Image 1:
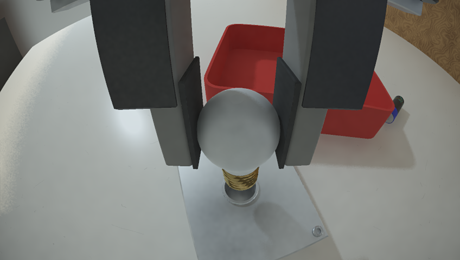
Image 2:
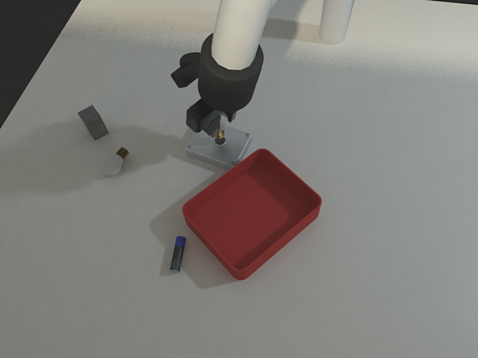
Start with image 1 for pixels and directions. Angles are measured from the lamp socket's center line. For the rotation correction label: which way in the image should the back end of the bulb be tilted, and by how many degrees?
Right, 3.2°
